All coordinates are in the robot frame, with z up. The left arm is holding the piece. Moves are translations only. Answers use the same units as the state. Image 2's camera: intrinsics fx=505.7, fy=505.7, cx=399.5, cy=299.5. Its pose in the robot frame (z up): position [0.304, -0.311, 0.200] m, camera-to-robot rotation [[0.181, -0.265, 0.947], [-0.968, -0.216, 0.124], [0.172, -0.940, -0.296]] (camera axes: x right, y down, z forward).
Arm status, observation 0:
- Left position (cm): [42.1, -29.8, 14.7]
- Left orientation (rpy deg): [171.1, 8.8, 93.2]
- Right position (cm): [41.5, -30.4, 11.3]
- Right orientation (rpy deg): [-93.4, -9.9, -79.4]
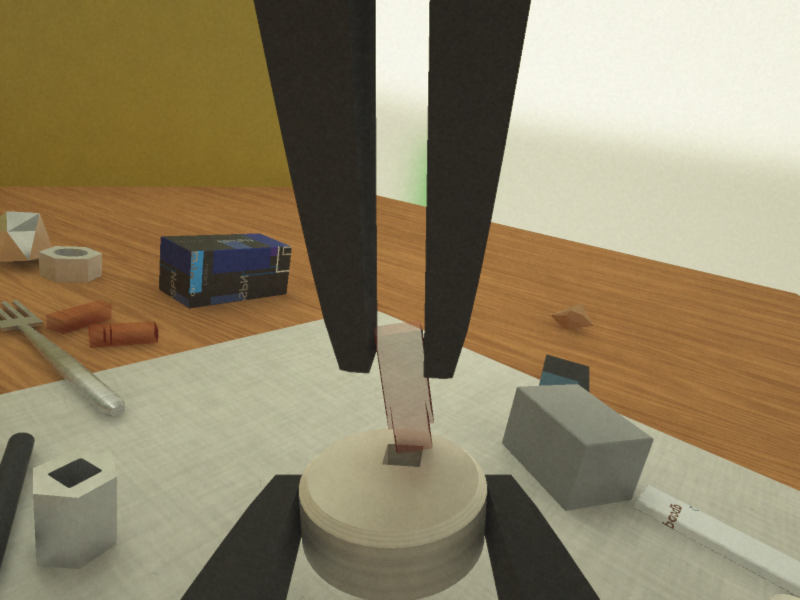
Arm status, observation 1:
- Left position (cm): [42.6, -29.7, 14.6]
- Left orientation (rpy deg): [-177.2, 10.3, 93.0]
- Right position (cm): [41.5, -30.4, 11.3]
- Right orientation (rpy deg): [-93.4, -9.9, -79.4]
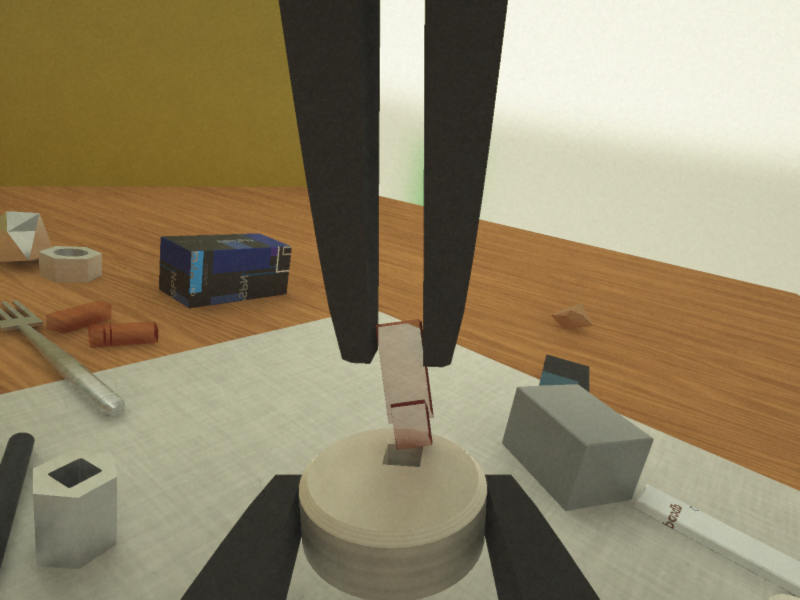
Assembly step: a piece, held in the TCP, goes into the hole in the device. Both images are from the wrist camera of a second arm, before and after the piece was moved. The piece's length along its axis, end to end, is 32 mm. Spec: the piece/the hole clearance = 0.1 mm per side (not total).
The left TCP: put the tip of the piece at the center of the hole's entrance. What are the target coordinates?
[42.2, -29.5, 14.4]
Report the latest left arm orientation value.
[-177.2, 10.3, 93.0]
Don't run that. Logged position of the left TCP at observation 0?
[42.1, -29.8, 14.7]
